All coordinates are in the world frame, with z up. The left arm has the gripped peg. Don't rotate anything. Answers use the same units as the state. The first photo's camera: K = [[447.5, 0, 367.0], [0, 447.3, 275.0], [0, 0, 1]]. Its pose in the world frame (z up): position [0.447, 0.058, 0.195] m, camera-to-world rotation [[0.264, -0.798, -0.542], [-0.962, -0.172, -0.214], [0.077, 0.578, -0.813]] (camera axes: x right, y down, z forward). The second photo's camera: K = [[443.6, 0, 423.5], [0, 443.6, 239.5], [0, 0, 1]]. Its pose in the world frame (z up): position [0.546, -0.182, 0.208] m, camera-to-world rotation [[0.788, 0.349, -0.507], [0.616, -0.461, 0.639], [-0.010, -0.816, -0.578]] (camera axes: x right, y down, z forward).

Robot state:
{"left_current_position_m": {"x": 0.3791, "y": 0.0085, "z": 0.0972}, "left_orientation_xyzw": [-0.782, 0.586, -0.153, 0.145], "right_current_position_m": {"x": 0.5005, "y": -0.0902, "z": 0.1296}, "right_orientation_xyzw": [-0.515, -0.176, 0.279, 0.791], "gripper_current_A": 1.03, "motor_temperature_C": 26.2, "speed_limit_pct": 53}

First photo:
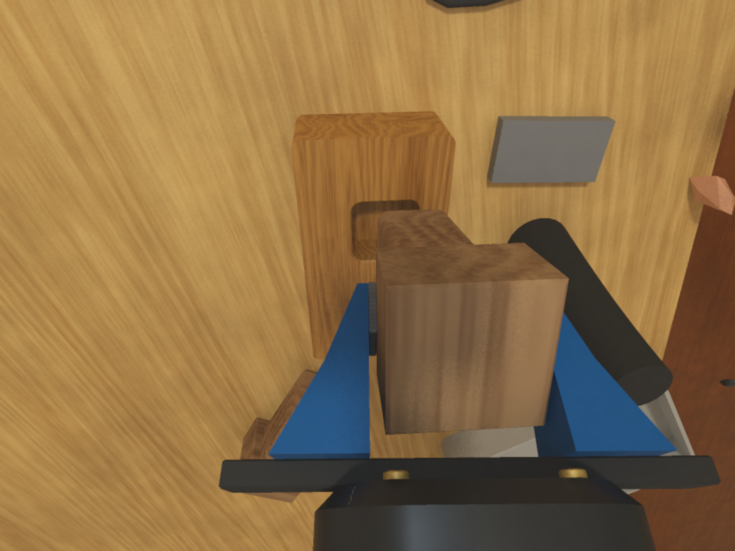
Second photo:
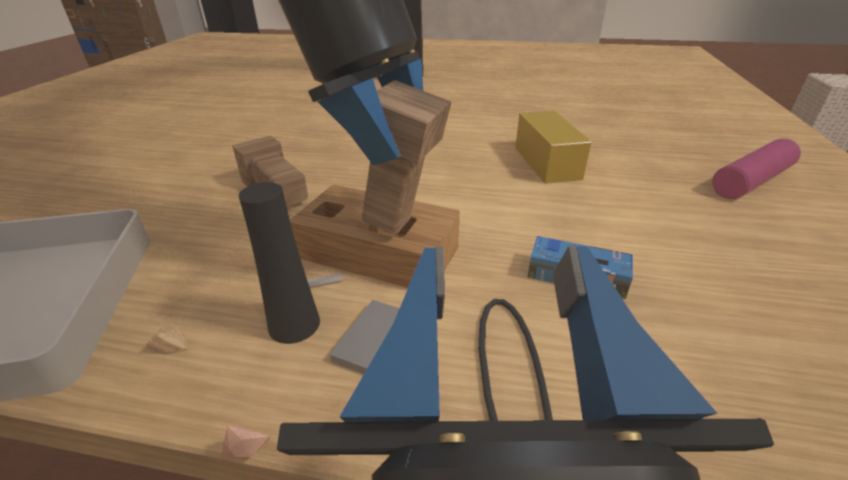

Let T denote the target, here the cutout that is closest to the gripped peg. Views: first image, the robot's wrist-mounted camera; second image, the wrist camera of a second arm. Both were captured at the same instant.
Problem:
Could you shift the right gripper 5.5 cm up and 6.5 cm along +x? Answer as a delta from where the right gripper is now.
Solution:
{"x": 0.0650, "y": 0.0000, "z": 0.0550}
